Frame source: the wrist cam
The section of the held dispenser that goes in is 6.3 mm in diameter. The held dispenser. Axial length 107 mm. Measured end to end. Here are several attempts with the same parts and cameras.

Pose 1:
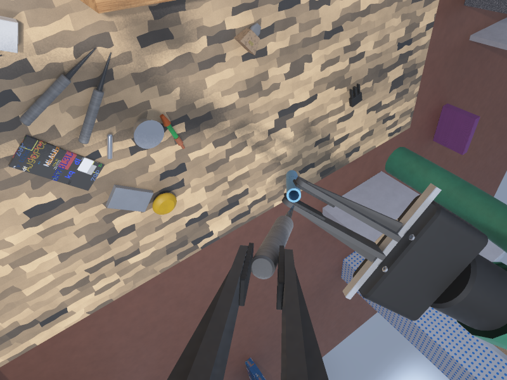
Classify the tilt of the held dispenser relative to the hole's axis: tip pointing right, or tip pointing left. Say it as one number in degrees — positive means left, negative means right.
-9
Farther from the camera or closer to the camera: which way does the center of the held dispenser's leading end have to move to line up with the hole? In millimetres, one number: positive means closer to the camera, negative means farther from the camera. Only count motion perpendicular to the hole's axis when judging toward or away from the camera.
6
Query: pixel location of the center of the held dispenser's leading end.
(293, 206)
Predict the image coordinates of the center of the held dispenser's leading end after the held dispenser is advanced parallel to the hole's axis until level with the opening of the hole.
(293, 203)
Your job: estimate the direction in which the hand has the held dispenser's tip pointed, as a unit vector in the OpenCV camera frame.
[0.23, -0.21, 0.95]

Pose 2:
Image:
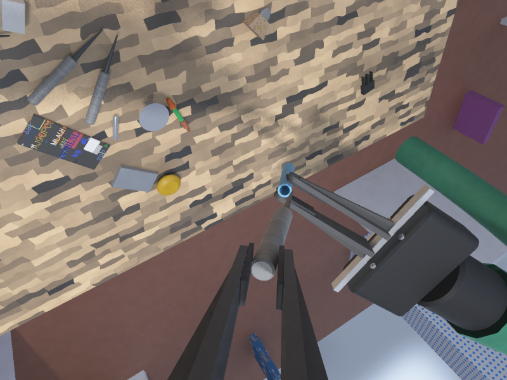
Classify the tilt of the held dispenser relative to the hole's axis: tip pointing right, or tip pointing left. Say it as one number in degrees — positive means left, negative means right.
-5
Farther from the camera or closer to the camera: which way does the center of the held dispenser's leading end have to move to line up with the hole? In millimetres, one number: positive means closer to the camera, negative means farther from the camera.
-3
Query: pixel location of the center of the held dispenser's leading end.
(292, 191)
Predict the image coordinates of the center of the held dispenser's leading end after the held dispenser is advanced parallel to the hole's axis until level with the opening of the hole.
(292, 187)
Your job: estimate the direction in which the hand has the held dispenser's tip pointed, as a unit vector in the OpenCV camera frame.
[0.22, -0.31, 0.92]
